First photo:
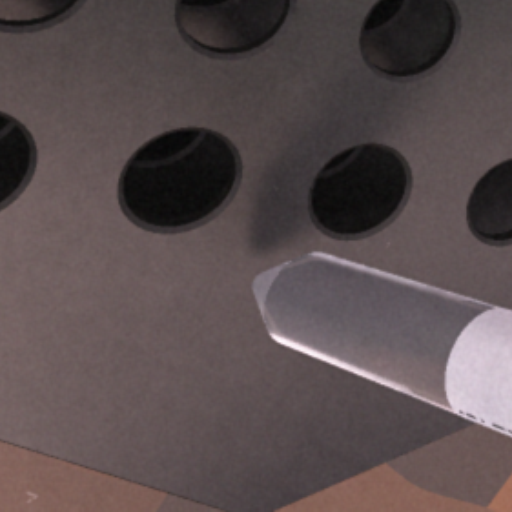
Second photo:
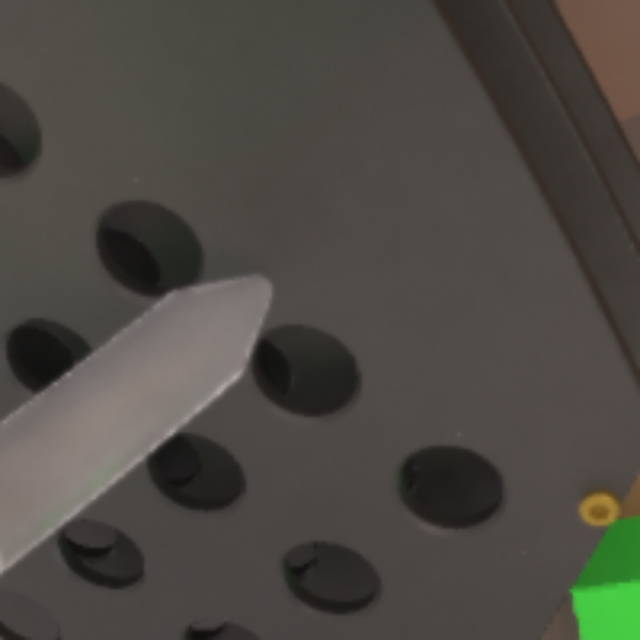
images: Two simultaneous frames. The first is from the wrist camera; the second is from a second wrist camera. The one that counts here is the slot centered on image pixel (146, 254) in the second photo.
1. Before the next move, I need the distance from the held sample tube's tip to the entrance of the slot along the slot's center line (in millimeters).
7.2 mm
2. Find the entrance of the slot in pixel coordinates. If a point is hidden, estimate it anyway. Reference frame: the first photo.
(361, 192)
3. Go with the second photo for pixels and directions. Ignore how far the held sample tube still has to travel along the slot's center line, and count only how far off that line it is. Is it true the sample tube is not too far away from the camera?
Yes
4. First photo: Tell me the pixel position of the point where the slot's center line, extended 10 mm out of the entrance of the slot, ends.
(378, 216)
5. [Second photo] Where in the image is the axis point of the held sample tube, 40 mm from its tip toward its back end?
(56, 454)
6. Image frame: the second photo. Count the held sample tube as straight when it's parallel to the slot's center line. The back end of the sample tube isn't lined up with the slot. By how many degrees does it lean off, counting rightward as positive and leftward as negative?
-17°
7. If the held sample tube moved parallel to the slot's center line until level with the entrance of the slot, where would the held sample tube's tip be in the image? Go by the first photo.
(253, 263)
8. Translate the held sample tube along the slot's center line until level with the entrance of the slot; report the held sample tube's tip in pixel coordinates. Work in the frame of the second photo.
(276, 257)
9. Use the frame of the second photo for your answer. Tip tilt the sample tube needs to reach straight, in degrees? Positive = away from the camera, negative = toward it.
+13°
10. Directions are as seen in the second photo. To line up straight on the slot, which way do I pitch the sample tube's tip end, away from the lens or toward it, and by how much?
Away from the lens, 13°
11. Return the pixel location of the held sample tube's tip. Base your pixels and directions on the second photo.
(262, 286)
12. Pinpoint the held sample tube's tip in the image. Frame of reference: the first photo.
(262, 283)
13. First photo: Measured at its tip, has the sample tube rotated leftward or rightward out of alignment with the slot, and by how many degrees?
Leftward, 21°
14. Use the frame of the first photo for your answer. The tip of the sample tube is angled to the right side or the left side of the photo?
It is angled to the left side.
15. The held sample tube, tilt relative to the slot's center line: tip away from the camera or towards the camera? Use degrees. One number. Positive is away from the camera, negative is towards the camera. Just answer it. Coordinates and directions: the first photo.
2
